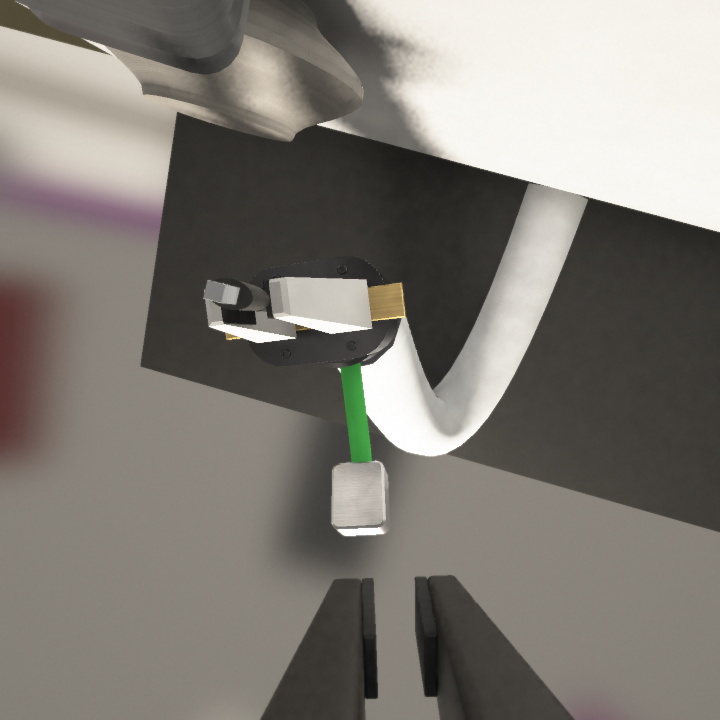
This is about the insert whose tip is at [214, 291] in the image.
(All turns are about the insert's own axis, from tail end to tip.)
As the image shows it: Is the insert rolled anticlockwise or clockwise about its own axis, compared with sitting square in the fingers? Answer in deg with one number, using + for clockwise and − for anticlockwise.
+22
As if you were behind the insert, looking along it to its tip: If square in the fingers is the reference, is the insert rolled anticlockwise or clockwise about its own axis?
anticlockwise
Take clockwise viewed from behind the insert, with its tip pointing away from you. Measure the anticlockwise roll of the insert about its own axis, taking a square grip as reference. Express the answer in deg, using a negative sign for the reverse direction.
+22
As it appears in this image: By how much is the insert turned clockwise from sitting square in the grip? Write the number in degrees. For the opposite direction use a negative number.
+22
